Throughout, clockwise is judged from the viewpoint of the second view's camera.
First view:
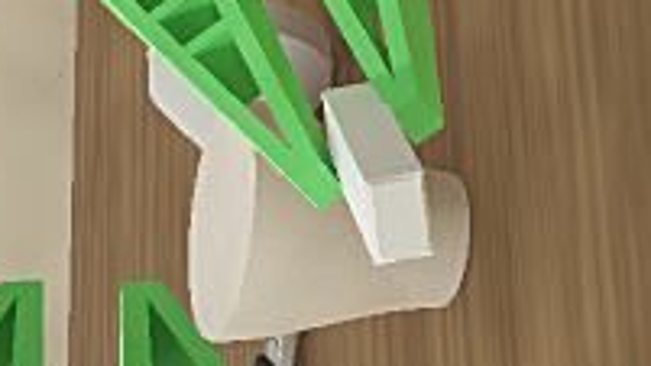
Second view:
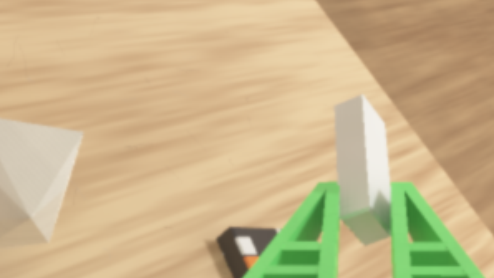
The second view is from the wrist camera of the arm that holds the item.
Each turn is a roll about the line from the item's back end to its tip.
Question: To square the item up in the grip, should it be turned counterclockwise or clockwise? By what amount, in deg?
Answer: clockwise, 28 deg

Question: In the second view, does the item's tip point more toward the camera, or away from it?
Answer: away

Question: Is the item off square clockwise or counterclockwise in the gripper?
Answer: counterclockwise
